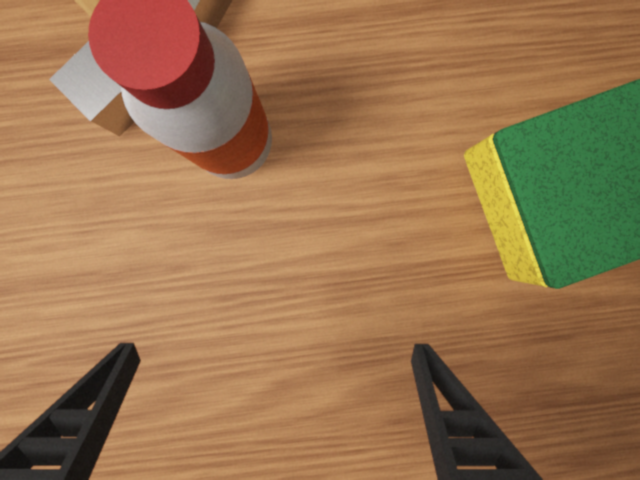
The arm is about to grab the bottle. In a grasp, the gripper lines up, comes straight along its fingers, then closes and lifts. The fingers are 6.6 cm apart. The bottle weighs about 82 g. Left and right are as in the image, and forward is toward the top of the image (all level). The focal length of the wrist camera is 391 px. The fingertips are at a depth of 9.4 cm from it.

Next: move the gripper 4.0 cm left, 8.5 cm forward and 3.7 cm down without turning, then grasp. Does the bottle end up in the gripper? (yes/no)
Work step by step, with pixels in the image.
Open fingertips: (69, 65) and (266, 67)
Their height above the table: 6.7 cm
Way in: clear.
The fingers overlap it by 3.8 cm from their tips.
Width at the pads: 4.0 cm
Once gripped, the pads press on it about 5° from head-on.
Weight: about 82 g
Center of mass: (206, 108)
The pads can hold that.
Answer: yes
